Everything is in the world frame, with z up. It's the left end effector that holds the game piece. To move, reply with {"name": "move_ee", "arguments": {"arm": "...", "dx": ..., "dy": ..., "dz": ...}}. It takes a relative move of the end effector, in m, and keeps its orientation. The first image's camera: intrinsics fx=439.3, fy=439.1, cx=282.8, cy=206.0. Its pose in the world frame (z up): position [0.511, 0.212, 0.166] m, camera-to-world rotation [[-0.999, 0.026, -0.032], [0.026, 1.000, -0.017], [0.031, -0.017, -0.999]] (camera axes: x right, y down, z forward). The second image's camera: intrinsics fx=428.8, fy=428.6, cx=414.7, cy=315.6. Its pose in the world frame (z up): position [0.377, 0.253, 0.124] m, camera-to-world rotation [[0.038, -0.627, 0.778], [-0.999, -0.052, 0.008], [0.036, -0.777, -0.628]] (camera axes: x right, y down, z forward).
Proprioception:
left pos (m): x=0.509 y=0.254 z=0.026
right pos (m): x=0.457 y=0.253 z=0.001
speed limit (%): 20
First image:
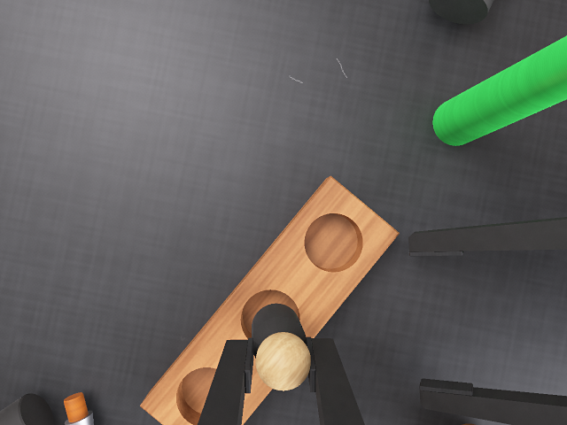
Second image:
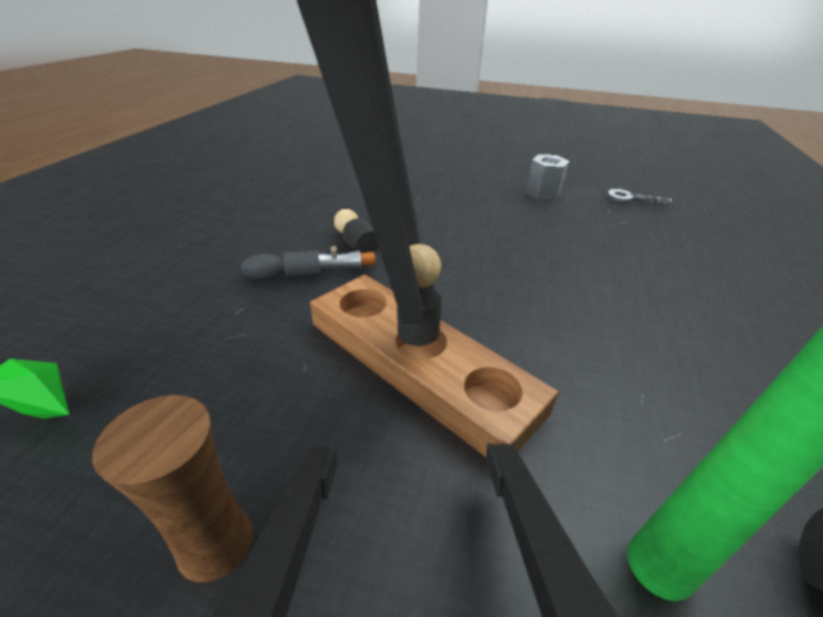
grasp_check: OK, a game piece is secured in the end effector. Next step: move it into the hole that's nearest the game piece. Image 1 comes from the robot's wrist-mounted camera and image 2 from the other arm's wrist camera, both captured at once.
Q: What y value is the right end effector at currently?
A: 0.253 m
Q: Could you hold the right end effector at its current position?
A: {"name": "move_ee", "arguments": {"arm": "right", "dx": 0.000, "dy": 0.000, "dz": 0.000}}
